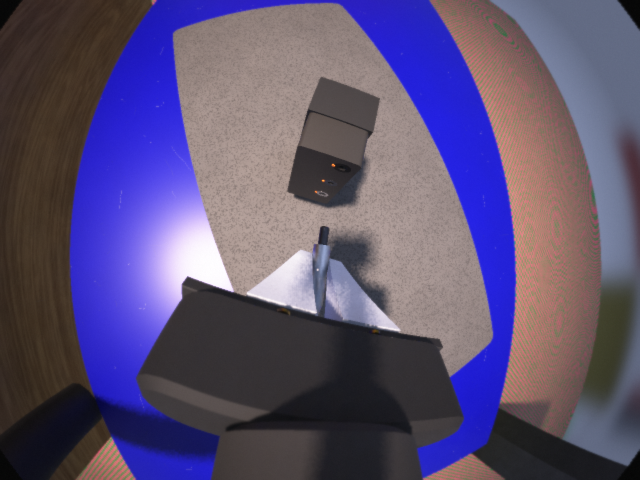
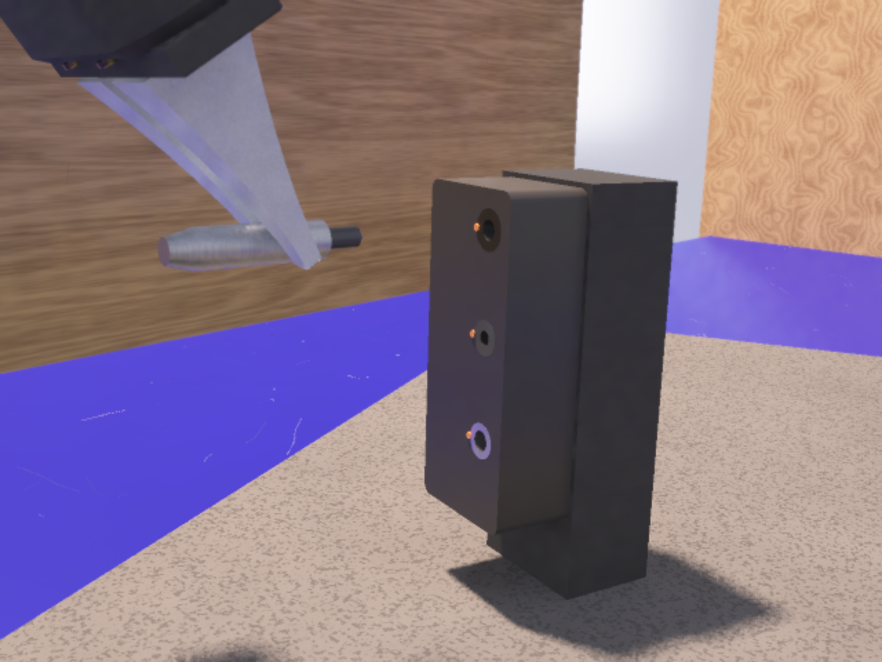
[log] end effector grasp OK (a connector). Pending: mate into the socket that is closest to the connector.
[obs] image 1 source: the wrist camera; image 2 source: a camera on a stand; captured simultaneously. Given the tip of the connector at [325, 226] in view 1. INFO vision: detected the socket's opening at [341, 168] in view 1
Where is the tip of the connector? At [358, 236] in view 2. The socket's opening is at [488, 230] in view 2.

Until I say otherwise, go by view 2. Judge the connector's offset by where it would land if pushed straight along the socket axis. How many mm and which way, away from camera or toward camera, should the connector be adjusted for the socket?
1 mm toward the camera.
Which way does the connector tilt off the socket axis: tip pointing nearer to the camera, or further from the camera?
Further
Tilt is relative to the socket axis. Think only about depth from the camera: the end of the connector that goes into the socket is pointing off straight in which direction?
Away from the camera
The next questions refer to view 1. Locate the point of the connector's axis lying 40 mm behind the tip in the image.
[315, 295]
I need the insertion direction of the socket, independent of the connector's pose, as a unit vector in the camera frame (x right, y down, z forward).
[0.25, -0.96, 0.13]
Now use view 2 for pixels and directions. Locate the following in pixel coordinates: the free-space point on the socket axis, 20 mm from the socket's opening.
[424, 233]
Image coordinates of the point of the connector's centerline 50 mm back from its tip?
[169, 251]
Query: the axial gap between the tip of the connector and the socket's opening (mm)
39 mm
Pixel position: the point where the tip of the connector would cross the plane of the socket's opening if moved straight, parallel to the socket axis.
[486, 229]
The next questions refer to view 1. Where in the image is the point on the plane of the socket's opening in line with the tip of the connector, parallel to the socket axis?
[340, 167]
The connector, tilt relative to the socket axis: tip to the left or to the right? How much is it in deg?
Left, 7°
